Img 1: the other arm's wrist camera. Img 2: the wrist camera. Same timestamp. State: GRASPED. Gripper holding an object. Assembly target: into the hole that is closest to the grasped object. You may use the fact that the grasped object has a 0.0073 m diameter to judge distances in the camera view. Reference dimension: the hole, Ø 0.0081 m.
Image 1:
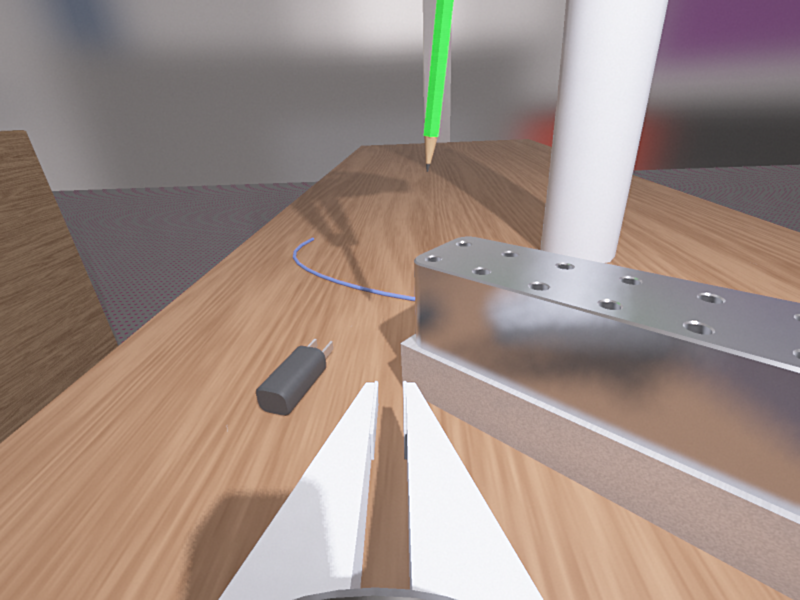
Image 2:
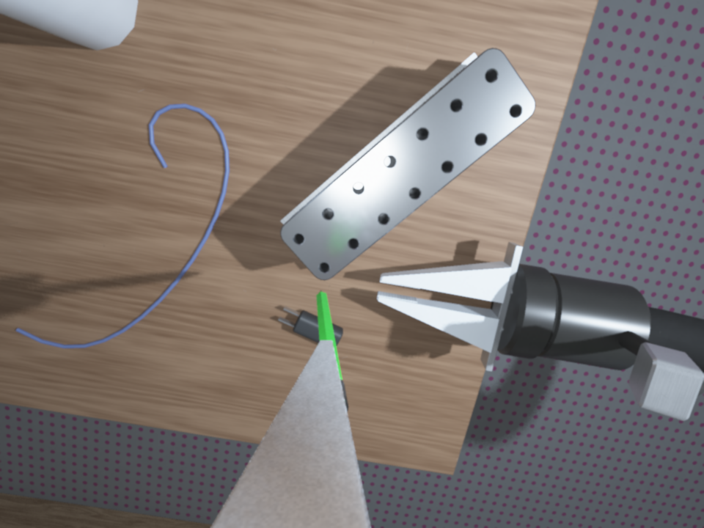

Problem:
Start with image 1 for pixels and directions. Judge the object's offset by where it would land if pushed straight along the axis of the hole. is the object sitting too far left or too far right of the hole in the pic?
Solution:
too far left
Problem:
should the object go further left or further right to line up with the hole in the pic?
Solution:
further right
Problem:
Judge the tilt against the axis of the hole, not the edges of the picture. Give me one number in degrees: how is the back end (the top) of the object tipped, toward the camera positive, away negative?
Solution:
+5°
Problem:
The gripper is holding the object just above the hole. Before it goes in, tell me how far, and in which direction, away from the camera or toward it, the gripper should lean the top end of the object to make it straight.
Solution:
5 degrees, away from the camera
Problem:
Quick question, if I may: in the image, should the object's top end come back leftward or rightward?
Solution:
It should come back 7° leftward.
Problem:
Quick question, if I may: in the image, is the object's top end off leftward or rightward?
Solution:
It is off 7° rightward.
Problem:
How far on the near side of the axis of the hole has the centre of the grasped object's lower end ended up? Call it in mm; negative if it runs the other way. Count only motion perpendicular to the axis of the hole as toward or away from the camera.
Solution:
1.7
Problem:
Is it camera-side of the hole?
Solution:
Yes.
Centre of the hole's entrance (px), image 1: (433, 258)
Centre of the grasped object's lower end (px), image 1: (427, 171)
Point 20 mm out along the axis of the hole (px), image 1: (433, 221)
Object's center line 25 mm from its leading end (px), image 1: (433, 114)
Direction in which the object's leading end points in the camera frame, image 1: [-0.07, 0.84, 0.53]
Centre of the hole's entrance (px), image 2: (324, 267)
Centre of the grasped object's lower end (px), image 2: (321, 290)
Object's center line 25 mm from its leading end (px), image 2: (322, 300)
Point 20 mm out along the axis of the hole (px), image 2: (322, 275)
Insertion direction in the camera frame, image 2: [0.01, -0.26, 0.97]
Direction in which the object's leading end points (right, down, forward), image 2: [-0.11, -0.17, 0.98]
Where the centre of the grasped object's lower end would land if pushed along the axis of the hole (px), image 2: (325, 271)
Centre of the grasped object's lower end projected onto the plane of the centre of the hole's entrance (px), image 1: (427, 259)
